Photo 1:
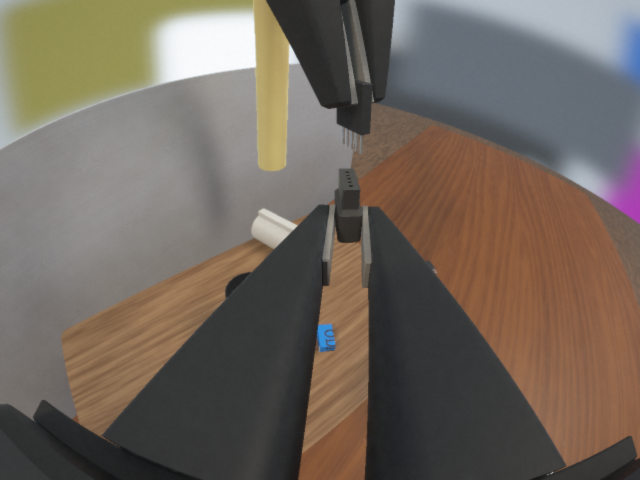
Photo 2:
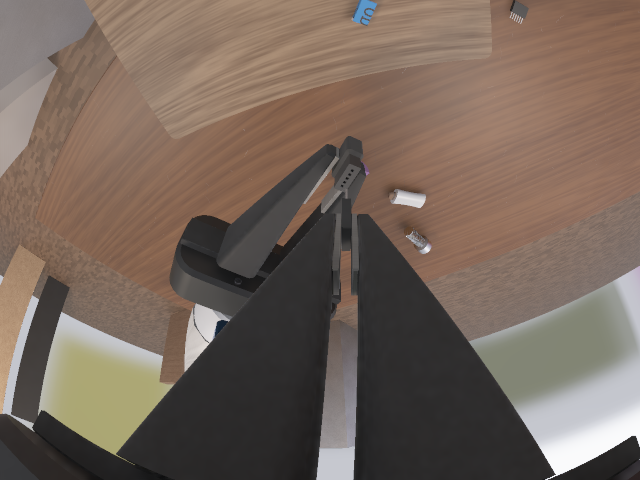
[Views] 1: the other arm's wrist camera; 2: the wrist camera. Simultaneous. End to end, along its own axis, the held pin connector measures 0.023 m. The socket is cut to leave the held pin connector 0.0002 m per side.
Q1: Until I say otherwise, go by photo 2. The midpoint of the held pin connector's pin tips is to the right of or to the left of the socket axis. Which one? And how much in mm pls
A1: 0 mm
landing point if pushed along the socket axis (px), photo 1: (350, 180)
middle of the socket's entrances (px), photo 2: (347, 178)
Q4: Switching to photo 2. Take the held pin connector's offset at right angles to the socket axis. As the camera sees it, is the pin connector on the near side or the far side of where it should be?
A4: the far side
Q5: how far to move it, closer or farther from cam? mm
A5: closer, 1 mm
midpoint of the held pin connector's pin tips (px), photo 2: (346, 198)
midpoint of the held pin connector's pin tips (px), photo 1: (351, 148)
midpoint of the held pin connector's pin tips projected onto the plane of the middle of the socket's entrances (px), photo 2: (346, 181)
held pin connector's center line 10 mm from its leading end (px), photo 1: (352, 120)
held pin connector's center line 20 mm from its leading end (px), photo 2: (346, 234)
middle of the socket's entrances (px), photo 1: (348, 178)
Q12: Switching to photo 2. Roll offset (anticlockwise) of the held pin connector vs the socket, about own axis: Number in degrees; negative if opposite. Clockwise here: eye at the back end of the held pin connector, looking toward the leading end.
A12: 27
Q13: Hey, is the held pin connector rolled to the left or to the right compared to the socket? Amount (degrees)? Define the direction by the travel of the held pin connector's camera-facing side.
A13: left, 27°
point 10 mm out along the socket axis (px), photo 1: (349, 153)
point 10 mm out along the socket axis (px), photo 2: (347, 193)
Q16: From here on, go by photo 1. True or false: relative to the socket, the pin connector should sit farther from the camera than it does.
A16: True
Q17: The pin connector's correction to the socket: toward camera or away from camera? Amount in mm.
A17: Away from camera, 1 mm.
